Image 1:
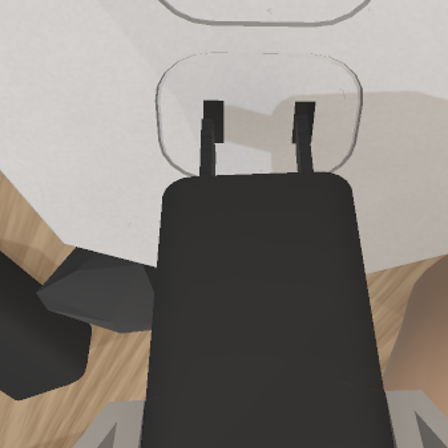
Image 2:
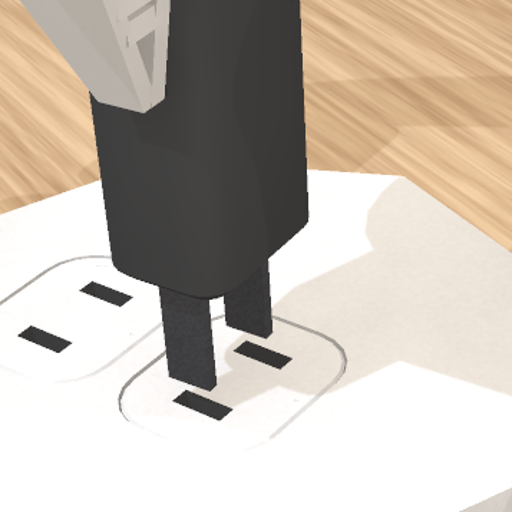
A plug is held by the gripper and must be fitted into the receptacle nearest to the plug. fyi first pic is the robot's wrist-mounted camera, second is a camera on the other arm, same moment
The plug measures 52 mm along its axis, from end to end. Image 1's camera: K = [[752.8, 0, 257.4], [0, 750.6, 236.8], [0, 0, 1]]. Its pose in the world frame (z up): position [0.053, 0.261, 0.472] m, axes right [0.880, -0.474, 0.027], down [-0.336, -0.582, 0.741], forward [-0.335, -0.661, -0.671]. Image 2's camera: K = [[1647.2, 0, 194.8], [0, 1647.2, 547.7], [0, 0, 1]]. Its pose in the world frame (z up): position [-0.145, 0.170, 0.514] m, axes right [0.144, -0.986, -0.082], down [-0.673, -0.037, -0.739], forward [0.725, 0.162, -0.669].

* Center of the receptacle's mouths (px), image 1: (258,122)
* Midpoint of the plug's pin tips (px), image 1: (254,132)
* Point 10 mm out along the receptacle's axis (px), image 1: (260,170)
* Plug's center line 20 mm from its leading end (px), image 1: (259,240)
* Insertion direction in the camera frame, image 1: [-0.03, -0.74, 0.67]
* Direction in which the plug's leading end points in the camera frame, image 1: [-0.03, -0.74, 0.67]
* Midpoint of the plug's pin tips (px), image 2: (221,357)
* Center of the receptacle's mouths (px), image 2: (233,379)
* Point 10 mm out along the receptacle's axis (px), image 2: (227,314)
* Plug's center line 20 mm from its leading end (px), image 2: (209,219)
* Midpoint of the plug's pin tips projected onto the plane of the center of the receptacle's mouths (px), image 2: (223,379)
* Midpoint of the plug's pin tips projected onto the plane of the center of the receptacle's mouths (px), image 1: (254,116)
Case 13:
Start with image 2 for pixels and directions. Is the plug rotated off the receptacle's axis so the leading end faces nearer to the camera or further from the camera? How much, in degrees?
0.0°
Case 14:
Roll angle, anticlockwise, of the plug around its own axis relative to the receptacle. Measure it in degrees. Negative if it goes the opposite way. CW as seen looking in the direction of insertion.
3.4
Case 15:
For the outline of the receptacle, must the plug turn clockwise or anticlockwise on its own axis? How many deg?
Clockwise, 3.4°
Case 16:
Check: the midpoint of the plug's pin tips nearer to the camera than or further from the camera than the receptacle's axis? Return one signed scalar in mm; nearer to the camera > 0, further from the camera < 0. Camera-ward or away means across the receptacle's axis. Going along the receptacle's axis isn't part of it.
-0.2
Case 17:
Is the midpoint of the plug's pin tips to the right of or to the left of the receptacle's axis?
Left
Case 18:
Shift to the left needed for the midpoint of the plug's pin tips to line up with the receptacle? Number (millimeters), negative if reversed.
-1.2
